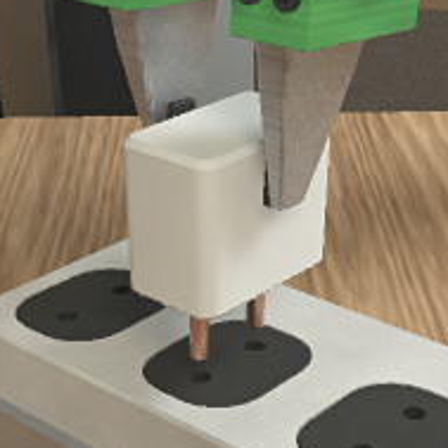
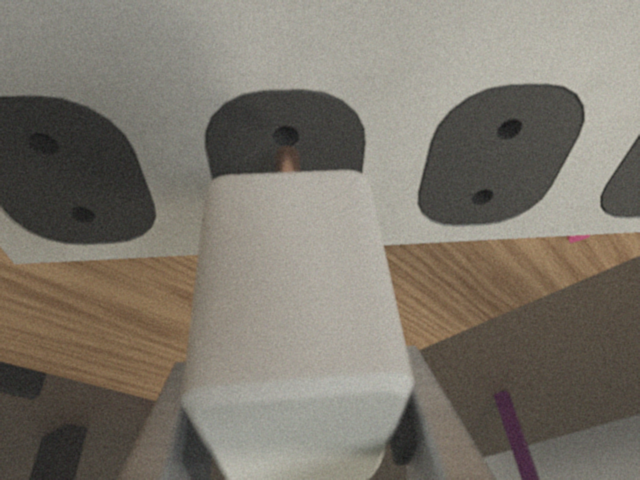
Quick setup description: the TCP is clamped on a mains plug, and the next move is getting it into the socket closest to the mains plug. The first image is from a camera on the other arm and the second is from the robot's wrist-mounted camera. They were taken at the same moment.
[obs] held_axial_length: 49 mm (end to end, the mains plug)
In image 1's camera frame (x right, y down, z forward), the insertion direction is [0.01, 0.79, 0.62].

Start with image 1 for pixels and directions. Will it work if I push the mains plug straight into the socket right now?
Yes. It's lined up and straight, so guide it straight in.
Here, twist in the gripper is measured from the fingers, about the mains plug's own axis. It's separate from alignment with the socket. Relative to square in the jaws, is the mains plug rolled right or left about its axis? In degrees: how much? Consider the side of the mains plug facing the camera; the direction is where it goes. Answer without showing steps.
0 degrees
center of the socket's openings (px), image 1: [227, 361]
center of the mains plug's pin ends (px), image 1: [228, 341]
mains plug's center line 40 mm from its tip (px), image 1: [229, 169]
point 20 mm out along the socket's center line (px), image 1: [228, 281]
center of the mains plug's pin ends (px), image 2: [288, 190]
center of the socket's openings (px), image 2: [287, 173]
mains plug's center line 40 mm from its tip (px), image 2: [299, 383]
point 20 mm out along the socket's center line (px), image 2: [291, 248]
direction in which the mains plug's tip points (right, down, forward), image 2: [-0.09, -0.76, 0.65]
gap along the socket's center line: 5 mm
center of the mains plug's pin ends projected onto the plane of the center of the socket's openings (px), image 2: [288, 173]
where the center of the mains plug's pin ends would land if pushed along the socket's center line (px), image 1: [228, 361]
